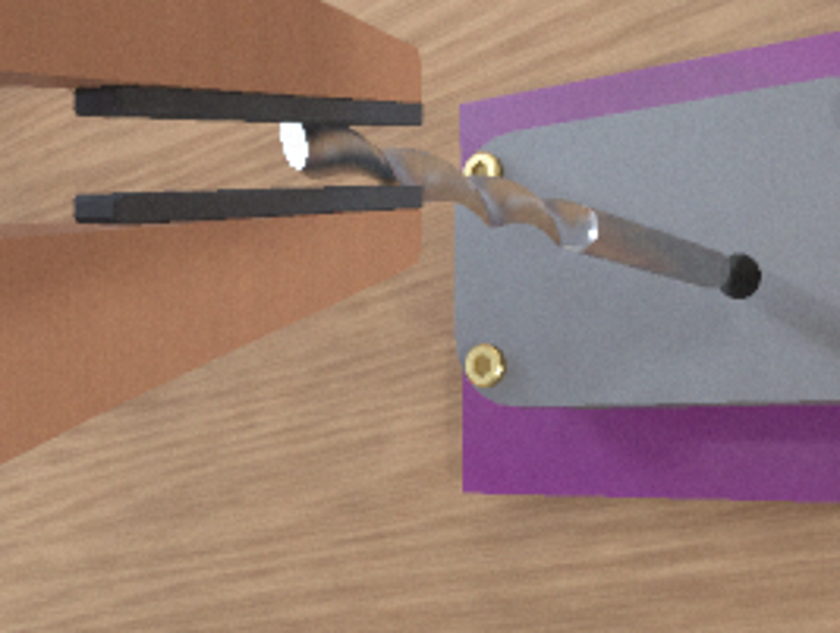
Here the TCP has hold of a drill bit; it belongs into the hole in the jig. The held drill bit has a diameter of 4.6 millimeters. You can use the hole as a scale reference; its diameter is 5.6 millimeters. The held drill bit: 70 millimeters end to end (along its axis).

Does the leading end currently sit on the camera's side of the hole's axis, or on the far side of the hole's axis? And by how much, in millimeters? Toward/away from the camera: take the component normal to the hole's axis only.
far side, 0.5 mm
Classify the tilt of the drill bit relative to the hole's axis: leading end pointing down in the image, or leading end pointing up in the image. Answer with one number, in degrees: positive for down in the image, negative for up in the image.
1
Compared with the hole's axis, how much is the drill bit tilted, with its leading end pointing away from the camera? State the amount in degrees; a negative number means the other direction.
-2
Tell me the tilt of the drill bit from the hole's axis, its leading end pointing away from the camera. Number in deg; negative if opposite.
-2
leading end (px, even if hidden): (713, 269)
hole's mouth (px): (738, 276)
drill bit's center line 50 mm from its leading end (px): (460, 192)
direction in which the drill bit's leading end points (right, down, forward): [0.59, 0.20, 0.78]
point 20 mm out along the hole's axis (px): (669, 257)
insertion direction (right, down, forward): [0.56, 0.19, 0.81]
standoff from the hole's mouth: 6.7 mm
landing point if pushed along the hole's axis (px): (734, 275)
